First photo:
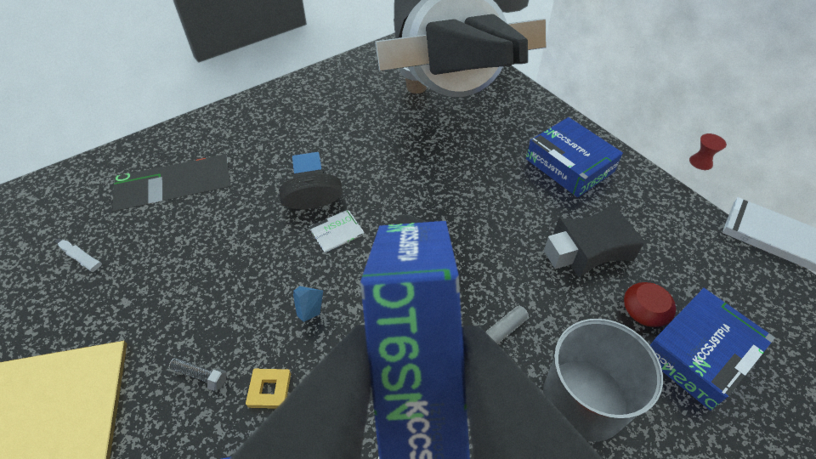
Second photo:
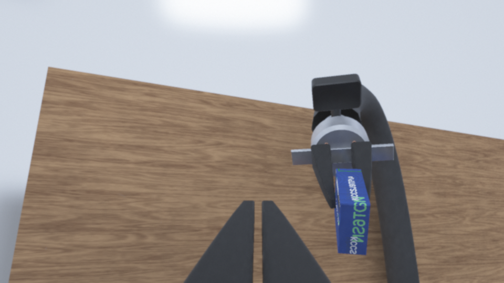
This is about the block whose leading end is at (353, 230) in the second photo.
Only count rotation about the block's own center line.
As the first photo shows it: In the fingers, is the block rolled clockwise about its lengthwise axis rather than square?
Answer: no
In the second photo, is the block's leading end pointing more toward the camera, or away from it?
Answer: toward
